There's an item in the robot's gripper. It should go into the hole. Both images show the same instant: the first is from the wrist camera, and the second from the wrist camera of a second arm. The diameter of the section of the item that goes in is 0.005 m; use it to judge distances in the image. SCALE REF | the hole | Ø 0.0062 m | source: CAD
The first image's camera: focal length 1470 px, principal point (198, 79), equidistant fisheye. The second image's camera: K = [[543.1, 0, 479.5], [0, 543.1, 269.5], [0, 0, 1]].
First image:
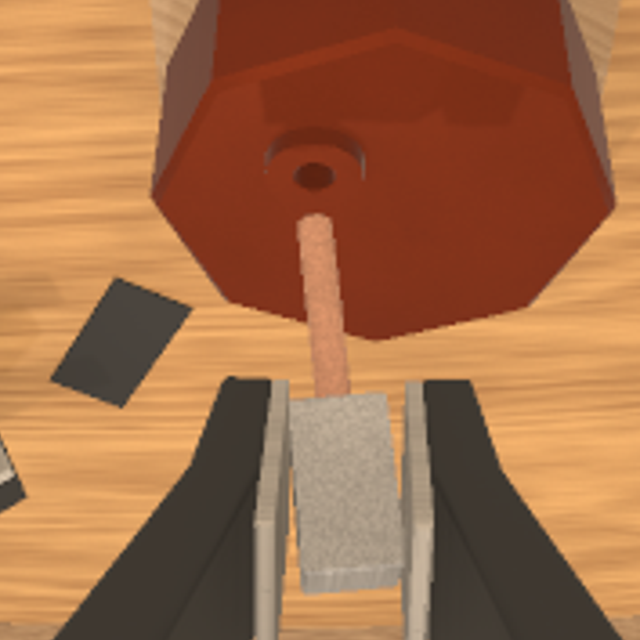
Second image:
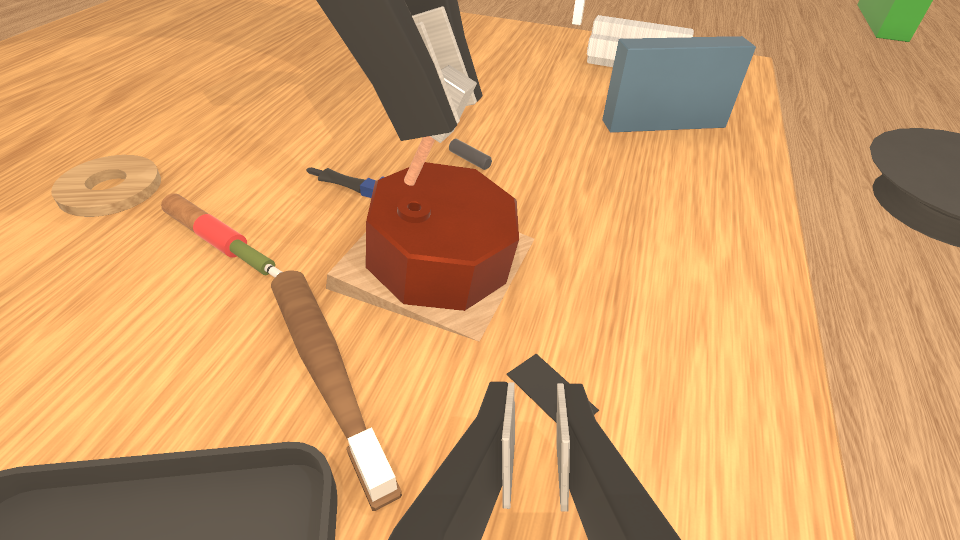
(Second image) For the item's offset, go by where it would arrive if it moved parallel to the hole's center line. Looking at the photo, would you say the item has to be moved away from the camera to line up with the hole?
No
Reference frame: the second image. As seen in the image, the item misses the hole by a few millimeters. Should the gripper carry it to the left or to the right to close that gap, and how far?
To the right, 3.4 mm
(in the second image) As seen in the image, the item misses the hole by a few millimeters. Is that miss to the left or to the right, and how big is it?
To the left, 3.4 mm
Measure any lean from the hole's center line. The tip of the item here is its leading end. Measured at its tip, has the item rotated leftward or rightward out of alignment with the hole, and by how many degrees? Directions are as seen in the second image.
Leftward, 16°
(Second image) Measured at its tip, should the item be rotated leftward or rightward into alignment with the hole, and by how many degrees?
Rightward, 16°
